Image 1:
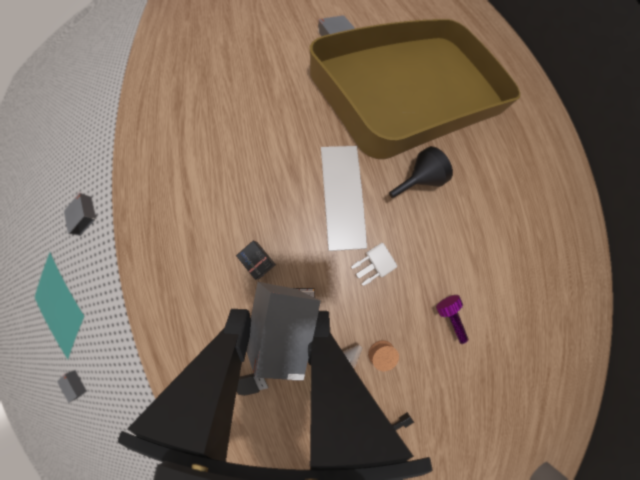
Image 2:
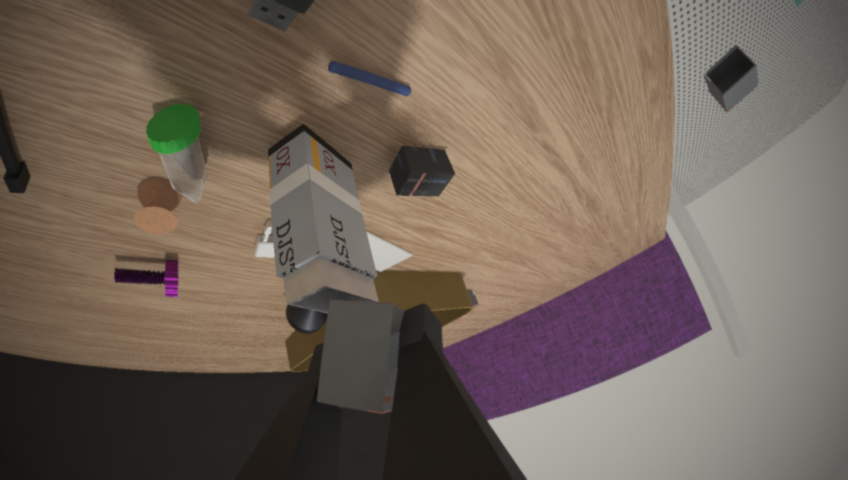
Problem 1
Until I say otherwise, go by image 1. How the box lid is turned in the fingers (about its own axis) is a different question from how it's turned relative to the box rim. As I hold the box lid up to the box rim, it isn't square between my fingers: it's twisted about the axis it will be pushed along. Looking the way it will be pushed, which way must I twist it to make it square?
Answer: Counterclockwise
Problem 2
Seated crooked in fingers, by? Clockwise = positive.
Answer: +13°
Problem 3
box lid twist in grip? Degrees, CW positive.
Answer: +13°
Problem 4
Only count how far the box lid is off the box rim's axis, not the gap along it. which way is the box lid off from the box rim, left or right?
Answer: left
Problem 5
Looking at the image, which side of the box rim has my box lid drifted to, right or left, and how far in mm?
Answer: Left, 12.7 mm
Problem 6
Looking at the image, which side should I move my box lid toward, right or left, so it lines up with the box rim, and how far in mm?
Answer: Right, 12.7 mm
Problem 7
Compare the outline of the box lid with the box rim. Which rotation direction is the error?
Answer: Clockwise
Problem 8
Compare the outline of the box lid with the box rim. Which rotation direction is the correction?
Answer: Counterclockwise
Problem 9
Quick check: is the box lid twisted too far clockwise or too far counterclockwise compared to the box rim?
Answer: clockwise
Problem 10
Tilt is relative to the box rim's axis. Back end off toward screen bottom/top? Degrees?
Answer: Toward screen bottom, 4°
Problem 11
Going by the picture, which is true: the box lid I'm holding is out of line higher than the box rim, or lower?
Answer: higher
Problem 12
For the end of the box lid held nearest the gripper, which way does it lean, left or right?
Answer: right
